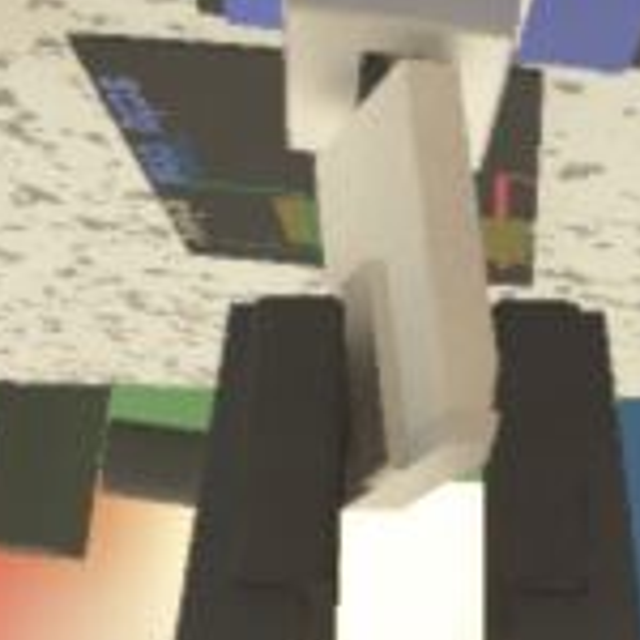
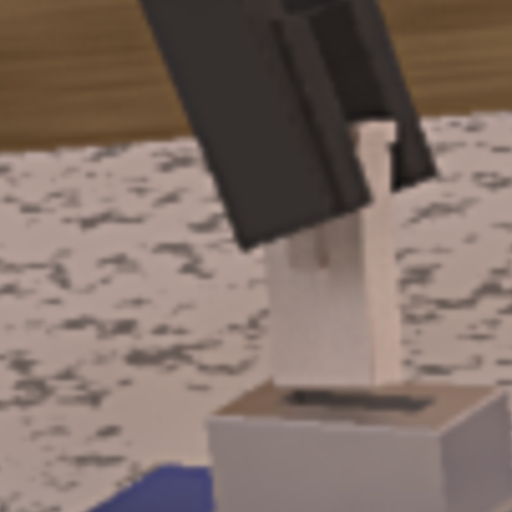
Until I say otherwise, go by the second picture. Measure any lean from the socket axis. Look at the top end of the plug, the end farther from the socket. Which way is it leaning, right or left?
Right

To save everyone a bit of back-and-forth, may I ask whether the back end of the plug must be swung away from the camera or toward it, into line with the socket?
Toward

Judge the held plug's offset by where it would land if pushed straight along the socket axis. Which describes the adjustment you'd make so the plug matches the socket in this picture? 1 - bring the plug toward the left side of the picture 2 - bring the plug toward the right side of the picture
2

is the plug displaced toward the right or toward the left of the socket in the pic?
toward the left
